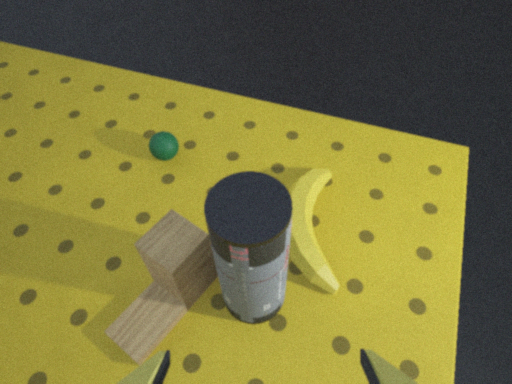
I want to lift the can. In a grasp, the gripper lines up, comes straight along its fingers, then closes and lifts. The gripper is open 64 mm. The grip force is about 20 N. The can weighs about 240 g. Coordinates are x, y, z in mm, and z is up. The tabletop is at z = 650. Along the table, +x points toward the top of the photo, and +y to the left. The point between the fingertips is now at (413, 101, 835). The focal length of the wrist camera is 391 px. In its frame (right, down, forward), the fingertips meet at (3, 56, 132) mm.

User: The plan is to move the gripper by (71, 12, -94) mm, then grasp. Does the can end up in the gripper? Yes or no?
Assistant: No

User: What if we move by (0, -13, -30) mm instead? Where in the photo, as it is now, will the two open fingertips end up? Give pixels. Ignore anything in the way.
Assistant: (216, 376) and (377, 375)

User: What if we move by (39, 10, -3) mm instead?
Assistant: (160, 258) and (318, 257)

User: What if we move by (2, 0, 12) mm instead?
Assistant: (164, 340) and (365, 339)

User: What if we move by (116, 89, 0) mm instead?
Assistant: (29, 124) and (151, 122)
